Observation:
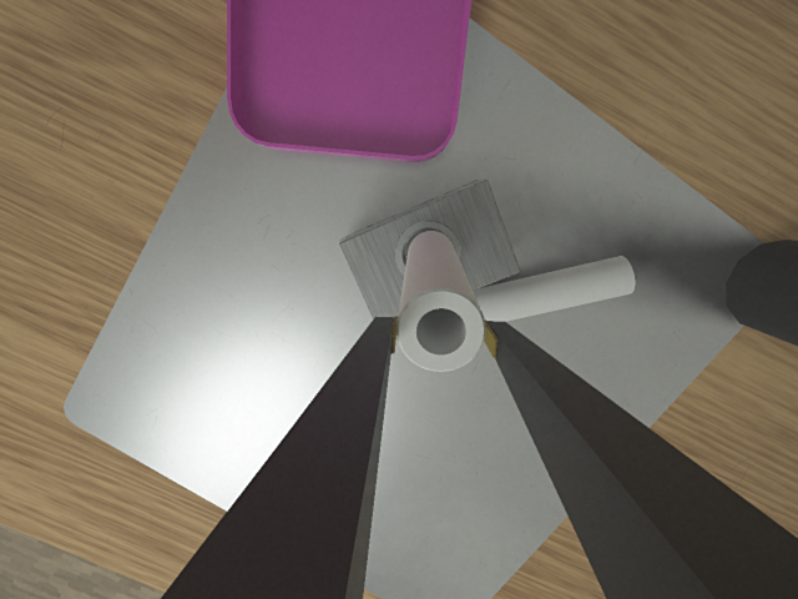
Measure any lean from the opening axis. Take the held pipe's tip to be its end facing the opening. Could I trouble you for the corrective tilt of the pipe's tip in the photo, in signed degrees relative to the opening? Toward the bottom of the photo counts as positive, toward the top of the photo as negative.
+3°

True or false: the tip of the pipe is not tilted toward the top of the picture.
False

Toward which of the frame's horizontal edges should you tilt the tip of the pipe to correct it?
Toward the bottom edge

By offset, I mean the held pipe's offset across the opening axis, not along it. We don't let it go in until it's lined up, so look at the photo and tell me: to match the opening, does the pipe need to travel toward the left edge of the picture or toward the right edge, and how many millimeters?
Toward the left edge, 1.8 mm

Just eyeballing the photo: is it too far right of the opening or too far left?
It's too far right.

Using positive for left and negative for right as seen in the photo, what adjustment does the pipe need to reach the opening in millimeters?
+1.8 mm
